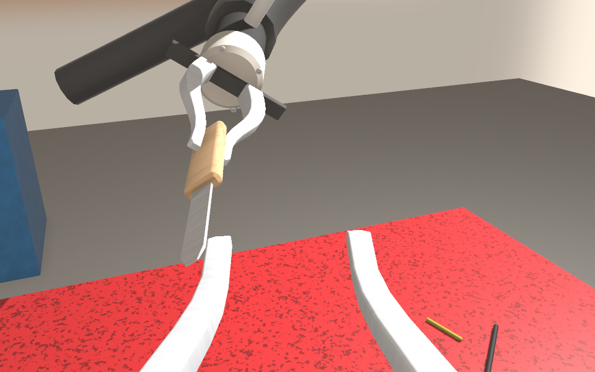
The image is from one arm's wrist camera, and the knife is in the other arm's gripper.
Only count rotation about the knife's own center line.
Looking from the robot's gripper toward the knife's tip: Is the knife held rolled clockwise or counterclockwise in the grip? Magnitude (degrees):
counterclockwise, 24°
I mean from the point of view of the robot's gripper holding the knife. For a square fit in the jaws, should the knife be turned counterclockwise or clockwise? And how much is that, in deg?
clockwise, 24°
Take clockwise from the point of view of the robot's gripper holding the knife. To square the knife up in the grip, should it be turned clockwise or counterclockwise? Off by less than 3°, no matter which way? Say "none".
clockwise
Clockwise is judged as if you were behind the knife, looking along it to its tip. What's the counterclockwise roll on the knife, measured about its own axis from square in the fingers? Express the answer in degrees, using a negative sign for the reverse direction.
24
